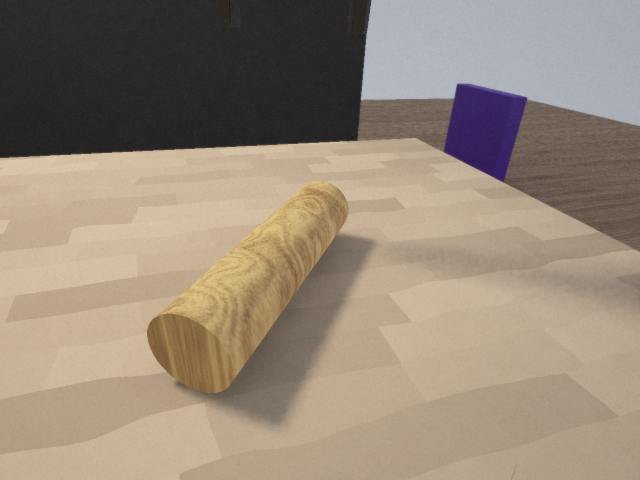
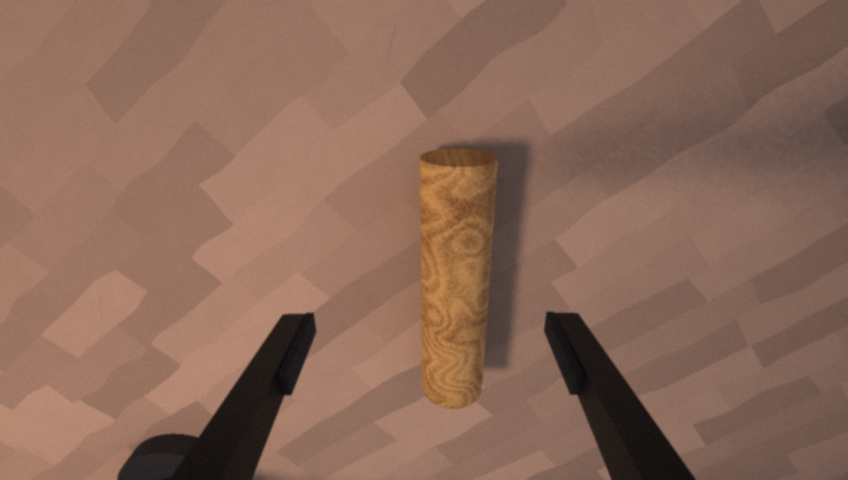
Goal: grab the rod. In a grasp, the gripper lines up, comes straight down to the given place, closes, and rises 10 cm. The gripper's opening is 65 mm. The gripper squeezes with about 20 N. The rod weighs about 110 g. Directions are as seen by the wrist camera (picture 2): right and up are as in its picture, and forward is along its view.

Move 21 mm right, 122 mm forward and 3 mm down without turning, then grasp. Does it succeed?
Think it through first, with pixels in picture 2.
Open fingertips: (406, 285) and (518, 285)
Their height above the table: 20 mm
Way in: clear.
The fingers overlap it by 19 mm from their tips.
Width at the pads: 38 mm
Once gripped, the pads press on it about 5° from head-on.
Weight: about 110 g
Center of mass: (454, 286), 1 mm horizontally from the middle of where it's gripped
The pads can hold that.
Answer: Yes

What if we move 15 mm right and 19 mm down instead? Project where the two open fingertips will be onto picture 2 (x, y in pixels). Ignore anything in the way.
(366, 388) and (596, 387)

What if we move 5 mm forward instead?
(319, 318) and (540, 317)

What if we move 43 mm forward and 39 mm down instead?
(344, 399) and (512, 399)

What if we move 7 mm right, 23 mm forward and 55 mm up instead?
(355, 148) and (546, 146)
